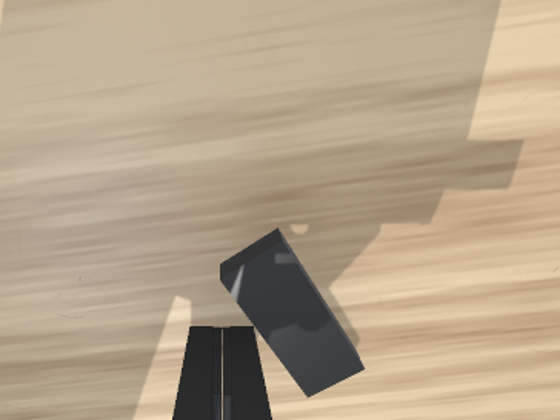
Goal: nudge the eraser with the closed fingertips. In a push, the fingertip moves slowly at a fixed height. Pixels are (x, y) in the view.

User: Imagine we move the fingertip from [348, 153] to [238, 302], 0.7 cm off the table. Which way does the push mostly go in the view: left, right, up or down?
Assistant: down

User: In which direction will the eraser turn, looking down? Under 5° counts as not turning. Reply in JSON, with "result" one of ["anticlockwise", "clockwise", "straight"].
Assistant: {"result": "anticlockwise"}
